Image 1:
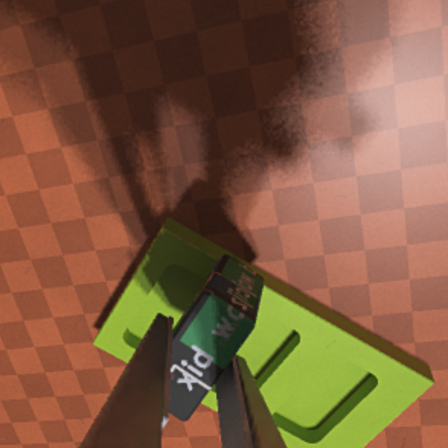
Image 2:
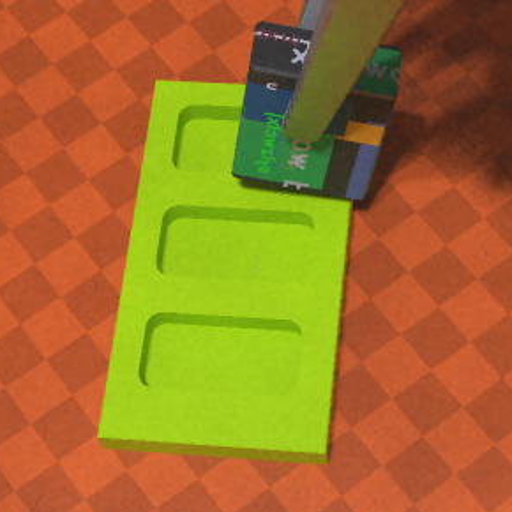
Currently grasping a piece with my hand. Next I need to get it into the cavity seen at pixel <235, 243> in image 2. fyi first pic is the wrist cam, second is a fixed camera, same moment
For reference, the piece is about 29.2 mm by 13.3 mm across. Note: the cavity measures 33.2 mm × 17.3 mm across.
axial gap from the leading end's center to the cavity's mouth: 4 mm
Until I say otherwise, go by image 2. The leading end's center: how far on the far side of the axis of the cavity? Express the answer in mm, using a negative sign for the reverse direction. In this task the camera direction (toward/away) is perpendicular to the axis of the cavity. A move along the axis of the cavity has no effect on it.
+14
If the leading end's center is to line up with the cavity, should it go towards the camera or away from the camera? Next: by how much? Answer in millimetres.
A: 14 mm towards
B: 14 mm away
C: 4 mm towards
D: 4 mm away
A
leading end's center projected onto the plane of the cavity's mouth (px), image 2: (301, 176)
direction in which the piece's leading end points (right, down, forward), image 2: [-0.17, 0.47, 0.86]
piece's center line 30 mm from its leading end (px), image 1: (197, 353)
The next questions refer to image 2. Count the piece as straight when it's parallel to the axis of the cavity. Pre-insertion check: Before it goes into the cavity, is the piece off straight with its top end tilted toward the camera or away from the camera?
Its top end is tilted 6° away from the camera.
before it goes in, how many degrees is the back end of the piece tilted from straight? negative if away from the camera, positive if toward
-6°
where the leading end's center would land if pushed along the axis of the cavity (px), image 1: (217, 300)
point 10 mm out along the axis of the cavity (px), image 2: (229, 220)
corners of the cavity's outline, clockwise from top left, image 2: (164, 204), (315, 212), (307, 284), (153, 274)
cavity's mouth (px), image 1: (247, 359)
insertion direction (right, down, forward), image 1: [0.17, -0.45, 0.88]
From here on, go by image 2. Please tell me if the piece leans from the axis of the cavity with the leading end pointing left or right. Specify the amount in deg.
left, 14 deg
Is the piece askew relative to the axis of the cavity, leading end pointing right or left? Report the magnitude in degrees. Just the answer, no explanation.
left, 14 deg
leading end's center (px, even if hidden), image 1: (216, 308)
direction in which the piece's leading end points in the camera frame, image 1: [0.20, -0.20, 0.96]
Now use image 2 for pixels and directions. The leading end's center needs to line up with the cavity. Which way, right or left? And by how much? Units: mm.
left, 17 mm
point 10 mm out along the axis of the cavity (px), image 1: (244, 382)
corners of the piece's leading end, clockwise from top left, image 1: (225, 255), (263, 279), (207, 359), (171, 335)
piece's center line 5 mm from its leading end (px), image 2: (304, 152)
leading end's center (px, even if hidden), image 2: (300, 167)
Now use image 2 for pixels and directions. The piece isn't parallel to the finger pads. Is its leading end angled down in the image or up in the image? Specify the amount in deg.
down, 11 deg
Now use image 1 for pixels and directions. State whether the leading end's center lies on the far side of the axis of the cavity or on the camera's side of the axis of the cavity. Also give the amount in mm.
camera's side, 19 mm
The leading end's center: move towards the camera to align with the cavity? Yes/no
no
